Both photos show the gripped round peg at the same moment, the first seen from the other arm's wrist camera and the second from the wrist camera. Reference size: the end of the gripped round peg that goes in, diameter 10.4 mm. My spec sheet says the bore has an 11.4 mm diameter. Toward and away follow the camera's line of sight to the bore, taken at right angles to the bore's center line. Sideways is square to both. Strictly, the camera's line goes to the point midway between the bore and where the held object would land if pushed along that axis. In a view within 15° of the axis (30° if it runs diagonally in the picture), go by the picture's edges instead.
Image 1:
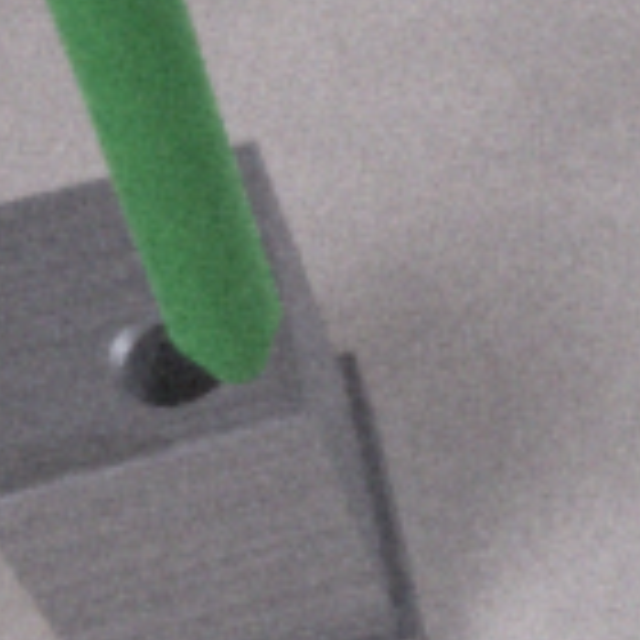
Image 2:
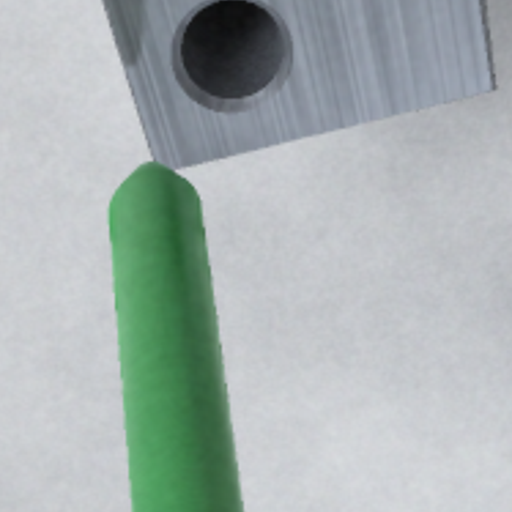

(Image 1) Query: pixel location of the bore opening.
(175, 354)
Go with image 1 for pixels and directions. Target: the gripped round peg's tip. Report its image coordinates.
(240, 365)
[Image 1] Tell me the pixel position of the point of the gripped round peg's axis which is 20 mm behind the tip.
(187, 208)
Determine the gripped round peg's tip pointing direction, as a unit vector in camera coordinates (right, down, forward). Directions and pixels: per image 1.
[0.04, 0.69, 0.72]
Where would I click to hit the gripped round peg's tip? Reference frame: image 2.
(151, 181)
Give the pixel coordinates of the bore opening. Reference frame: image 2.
(231, 55)
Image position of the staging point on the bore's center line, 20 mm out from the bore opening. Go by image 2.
(225, 154)
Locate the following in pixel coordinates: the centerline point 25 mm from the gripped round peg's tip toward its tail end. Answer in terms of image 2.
(166, 316)
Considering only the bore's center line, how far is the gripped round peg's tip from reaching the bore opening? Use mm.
8.6 mm
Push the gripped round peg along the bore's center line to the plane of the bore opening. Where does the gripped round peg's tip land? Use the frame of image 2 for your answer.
(156, 139)
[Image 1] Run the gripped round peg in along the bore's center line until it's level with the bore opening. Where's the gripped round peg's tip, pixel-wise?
(263, 418)
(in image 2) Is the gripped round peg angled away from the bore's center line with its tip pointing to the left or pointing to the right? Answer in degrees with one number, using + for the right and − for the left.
-7.1
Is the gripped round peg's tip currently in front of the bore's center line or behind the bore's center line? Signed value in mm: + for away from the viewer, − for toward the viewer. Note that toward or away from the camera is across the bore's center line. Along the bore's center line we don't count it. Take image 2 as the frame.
10.8
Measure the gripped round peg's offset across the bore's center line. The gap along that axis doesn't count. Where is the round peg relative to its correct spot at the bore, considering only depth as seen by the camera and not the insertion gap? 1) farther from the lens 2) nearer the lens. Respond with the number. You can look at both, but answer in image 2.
1
